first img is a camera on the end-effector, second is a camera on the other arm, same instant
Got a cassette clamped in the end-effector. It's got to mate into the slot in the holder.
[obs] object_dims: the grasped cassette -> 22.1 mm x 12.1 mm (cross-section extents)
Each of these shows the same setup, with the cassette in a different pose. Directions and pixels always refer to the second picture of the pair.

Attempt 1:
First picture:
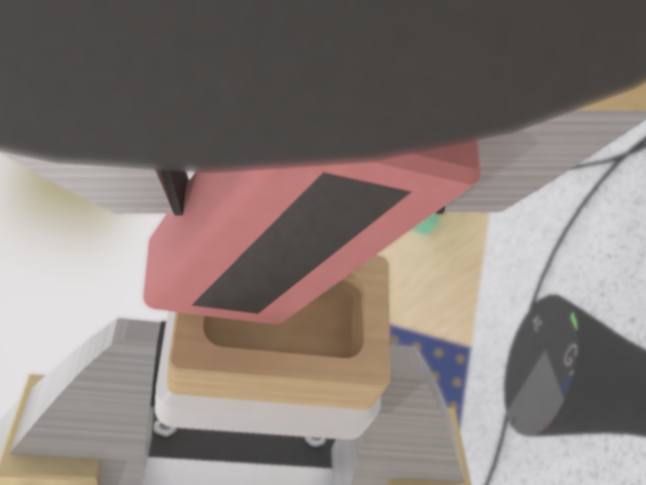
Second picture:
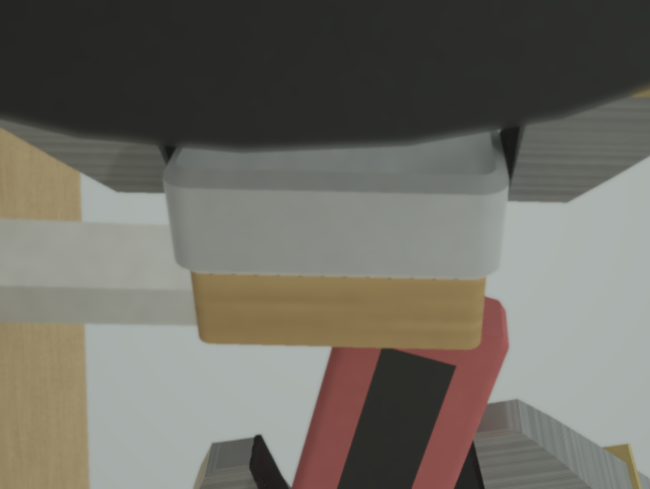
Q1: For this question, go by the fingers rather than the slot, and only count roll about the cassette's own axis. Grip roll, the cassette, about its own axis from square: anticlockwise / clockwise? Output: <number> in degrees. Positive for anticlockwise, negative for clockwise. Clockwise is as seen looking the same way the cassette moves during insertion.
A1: 1
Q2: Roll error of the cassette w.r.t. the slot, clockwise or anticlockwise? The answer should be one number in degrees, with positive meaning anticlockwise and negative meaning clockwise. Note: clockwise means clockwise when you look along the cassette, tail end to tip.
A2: 4
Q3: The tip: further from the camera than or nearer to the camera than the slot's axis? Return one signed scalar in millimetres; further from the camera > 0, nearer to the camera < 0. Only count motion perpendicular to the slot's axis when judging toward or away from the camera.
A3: 1.6

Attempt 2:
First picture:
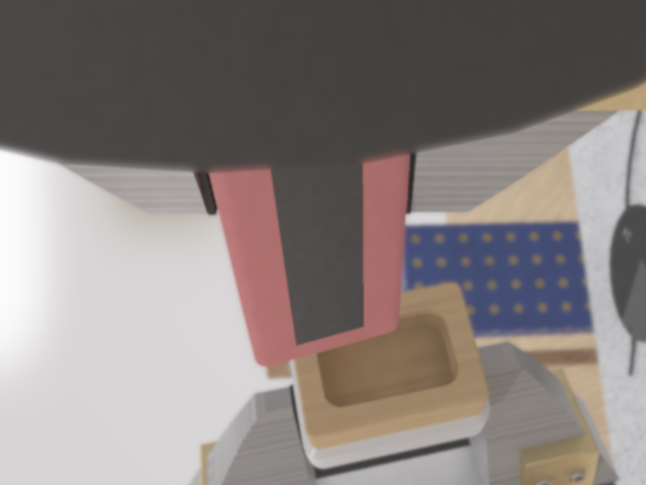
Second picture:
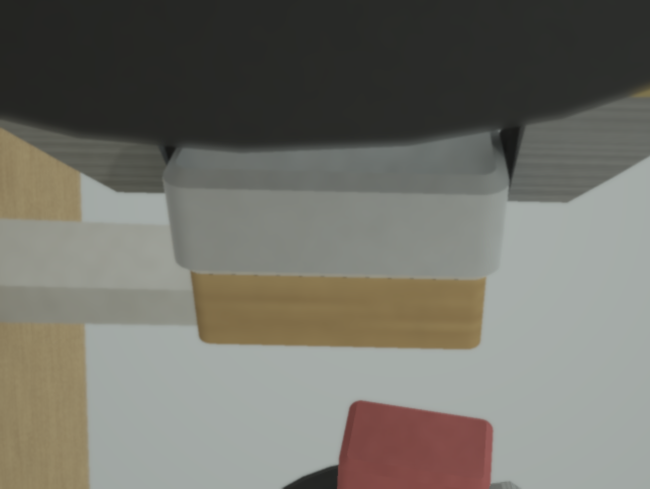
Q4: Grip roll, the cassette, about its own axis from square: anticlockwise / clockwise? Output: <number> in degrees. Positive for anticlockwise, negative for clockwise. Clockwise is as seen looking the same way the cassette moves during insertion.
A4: 17
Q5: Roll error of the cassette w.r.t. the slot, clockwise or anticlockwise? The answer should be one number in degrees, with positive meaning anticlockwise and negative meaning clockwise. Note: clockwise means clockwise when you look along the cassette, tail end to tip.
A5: 6
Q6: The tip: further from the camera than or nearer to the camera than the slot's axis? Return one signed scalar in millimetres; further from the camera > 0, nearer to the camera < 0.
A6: -0.4
